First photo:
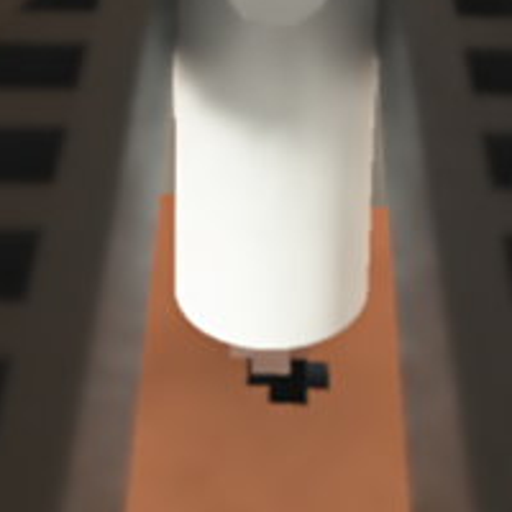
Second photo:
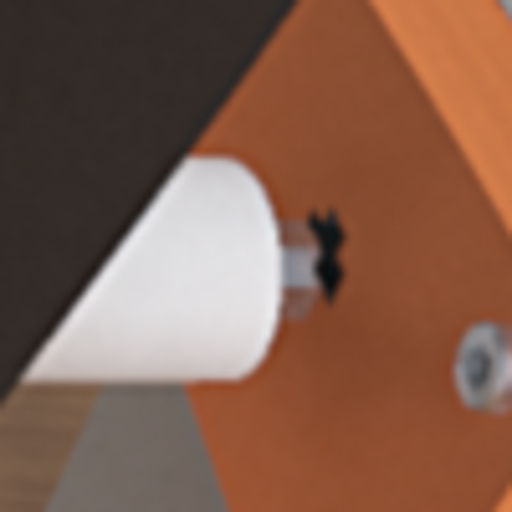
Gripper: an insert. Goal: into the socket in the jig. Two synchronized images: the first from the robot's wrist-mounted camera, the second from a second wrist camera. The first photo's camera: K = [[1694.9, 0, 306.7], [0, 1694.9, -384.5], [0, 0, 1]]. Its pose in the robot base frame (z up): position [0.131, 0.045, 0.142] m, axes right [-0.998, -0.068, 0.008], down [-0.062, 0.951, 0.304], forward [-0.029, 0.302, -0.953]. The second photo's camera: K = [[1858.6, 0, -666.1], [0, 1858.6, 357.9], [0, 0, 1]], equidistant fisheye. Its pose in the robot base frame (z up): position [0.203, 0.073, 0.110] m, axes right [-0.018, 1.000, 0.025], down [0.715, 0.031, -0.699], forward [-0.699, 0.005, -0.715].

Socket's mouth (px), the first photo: x=288, y=373
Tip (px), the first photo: x=270, y=345
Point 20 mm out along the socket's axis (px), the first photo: x=311, y=135
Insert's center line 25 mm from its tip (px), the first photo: x=276, y=39
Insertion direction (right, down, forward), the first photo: [-0.08, 0.95, 0.30]
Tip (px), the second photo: x=296, y=270
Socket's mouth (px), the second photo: x=321, y=256
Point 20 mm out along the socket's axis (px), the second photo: x=27, y=236
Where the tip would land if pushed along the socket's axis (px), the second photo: x=329, y=272
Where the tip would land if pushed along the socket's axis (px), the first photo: x=268, y=372
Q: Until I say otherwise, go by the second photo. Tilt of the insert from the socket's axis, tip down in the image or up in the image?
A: Up
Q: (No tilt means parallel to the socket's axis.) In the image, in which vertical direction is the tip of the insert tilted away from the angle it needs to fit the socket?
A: Up
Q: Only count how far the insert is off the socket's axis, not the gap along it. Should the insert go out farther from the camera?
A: Yes
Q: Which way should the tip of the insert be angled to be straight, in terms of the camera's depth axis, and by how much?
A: Toward the camera, 3°
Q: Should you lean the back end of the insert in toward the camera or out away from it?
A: away
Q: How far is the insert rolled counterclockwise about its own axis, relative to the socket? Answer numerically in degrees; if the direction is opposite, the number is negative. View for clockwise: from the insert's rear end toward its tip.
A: 0
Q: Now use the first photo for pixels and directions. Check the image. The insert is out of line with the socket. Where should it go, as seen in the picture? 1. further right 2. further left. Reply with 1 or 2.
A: 1
